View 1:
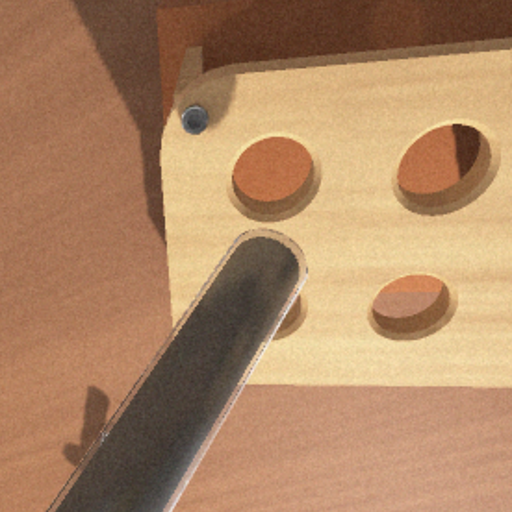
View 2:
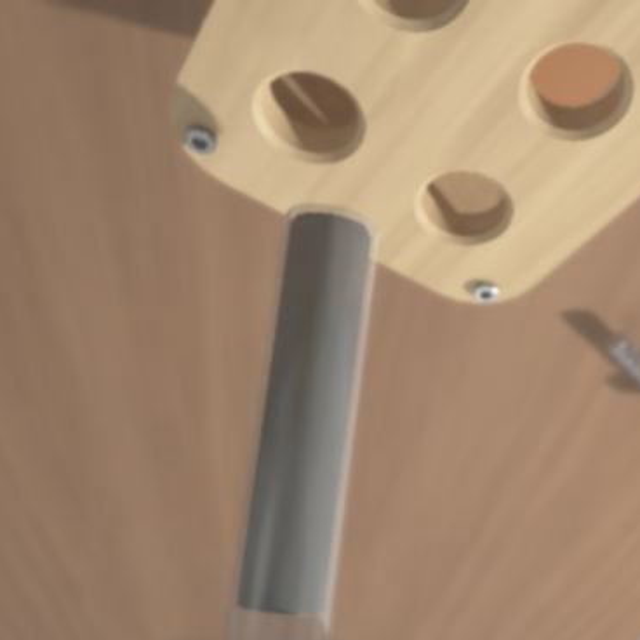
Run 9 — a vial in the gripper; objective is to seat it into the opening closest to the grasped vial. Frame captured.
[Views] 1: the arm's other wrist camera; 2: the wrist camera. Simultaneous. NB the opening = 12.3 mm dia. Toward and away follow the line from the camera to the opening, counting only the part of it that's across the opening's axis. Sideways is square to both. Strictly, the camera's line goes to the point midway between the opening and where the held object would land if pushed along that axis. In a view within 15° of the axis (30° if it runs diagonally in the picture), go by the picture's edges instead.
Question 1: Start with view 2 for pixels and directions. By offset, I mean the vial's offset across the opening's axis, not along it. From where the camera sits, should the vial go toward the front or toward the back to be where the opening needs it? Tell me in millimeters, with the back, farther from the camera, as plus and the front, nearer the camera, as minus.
-2 mm
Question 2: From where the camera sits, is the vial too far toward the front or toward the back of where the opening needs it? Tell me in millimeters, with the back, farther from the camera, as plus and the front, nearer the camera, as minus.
+2 mm
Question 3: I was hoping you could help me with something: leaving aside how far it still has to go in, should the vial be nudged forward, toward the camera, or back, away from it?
forward
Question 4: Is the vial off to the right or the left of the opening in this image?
The right
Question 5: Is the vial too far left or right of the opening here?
right
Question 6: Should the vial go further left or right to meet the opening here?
left
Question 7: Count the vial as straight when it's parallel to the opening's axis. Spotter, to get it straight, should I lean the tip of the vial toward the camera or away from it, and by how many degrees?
Away from the camera, 28°
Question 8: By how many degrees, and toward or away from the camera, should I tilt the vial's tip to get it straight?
28 degrees, away from the camera.
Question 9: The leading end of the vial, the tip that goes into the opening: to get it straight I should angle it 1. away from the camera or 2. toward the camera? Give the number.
1
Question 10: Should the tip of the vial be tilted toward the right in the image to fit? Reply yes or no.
yes
